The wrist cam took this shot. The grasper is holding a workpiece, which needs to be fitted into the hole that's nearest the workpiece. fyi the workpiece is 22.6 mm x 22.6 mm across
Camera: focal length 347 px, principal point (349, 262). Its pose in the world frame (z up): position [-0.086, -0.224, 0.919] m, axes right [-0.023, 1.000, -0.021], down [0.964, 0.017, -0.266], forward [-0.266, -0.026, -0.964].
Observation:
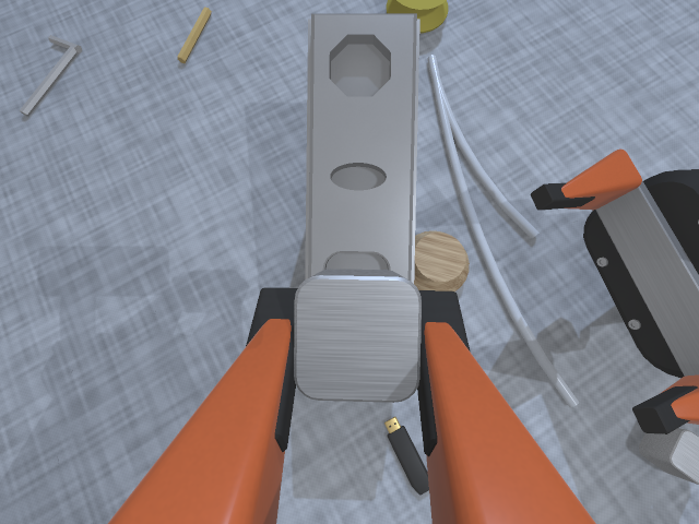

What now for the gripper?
It's lined up and straight, so slide it straight in.
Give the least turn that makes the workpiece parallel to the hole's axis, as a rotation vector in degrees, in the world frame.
[0, 0, 0]
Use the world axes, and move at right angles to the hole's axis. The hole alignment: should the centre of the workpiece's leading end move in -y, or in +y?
-y
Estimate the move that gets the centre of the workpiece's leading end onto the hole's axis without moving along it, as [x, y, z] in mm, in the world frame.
[0.2, -0.8, -0.1]
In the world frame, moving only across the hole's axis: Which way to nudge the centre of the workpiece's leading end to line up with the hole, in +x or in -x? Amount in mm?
0 mm
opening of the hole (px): (356, 285)
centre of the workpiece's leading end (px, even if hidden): (357, 315)
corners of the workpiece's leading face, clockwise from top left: (314, 270), (402, 272), (400, 360), (313, 357)
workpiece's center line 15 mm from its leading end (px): (357, 329)
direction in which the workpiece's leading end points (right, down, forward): [0.03, -0.03, 1.00]
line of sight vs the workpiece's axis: 11°
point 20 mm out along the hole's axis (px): (356, 290)
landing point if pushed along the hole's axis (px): (358, 284)
